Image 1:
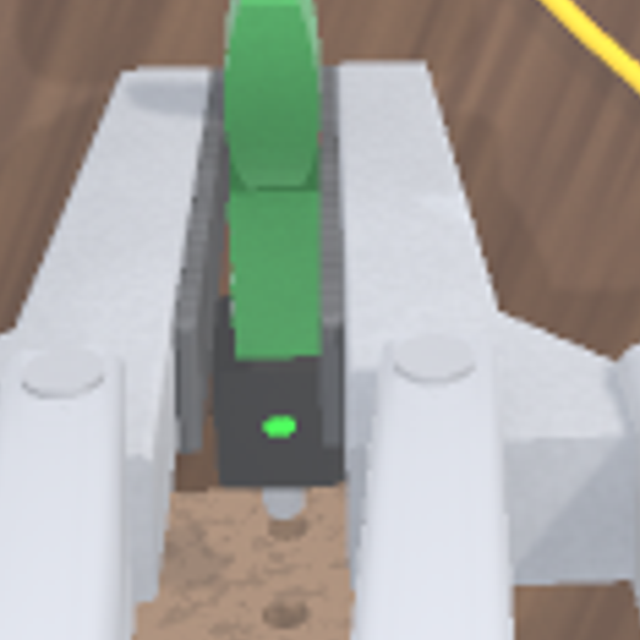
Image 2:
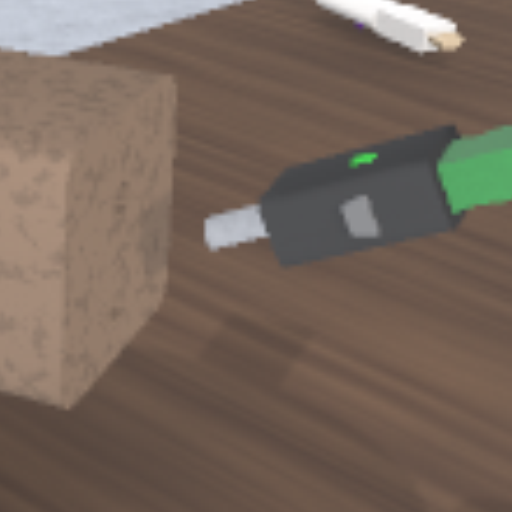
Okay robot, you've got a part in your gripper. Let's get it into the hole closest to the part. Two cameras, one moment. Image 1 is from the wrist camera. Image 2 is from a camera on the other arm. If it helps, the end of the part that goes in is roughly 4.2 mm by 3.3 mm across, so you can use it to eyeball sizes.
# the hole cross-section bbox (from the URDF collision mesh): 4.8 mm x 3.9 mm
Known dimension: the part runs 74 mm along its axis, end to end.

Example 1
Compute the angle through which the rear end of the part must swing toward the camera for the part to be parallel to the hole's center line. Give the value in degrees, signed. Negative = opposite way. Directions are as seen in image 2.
-12.7
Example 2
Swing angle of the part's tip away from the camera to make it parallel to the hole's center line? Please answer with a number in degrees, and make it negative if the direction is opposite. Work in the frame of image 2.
-12.7
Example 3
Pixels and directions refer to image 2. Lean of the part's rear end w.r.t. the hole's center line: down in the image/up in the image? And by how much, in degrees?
Up, 22.6°
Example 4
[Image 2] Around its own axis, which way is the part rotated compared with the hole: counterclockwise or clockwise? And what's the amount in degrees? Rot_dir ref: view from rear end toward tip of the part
Can't tell exactly from this view: probably between 27.0° clockwise and 8.0° counterclockwise. I'd look again from closer, or from another side.
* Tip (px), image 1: (284, 501)
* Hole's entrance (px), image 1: (285, 613)
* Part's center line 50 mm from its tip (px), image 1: (275, 186)
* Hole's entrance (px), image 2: (121, 200)
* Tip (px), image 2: (212, 234)
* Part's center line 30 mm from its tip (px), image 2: (460, 174)
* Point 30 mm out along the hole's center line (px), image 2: (370, 249)
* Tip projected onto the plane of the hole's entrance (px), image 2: (120, 216)
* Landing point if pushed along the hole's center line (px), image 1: (286, 600)
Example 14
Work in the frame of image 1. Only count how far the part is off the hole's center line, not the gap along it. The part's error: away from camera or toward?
Away from the camera.
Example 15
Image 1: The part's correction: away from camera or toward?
Toward the camera.
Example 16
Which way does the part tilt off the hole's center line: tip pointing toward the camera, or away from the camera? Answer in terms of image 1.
Away
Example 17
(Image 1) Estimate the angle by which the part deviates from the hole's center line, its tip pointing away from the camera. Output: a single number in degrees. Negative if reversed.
+25.8
